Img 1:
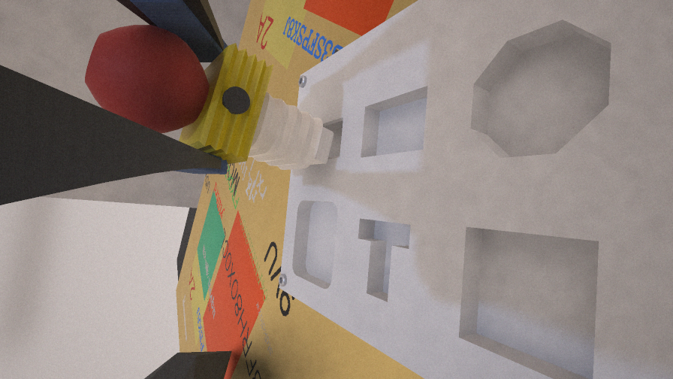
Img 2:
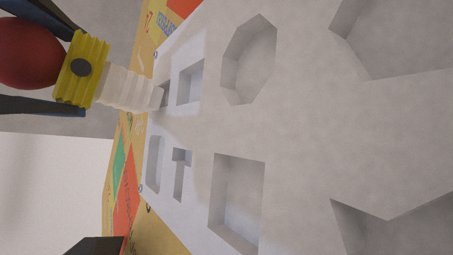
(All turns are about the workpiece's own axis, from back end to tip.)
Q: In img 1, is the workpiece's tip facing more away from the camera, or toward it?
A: Away
